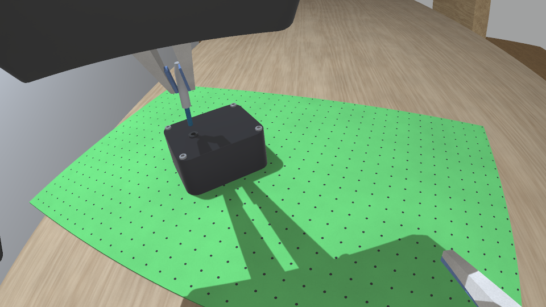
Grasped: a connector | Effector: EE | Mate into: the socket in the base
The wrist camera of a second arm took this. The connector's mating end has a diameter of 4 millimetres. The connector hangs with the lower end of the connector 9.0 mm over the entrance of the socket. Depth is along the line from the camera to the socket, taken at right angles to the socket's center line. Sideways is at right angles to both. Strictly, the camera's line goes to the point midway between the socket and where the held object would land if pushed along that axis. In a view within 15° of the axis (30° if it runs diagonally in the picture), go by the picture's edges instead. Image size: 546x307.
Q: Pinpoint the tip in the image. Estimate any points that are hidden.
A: [190, 125]
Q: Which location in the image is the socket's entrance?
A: [193, 133]
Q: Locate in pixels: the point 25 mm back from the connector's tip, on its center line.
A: [184, 98]
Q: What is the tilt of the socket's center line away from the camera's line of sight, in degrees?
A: 60
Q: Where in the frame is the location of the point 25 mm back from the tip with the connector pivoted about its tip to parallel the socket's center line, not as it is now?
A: [184, 97]
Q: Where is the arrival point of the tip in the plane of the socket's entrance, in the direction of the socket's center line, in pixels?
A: [193, 134]
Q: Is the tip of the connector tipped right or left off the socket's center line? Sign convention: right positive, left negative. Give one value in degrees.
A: -1
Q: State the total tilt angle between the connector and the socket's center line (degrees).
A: 3
